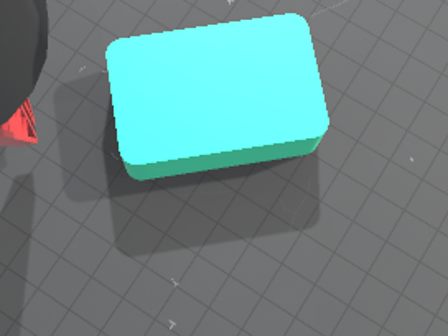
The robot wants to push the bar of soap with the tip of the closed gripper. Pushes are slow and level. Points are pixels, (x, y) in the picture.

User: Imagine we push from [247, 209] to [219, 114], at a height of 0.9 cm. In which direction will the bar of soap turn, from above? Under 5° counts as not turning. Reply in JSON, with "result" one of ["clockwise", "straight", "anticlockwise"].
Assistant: {"result": "straight"}
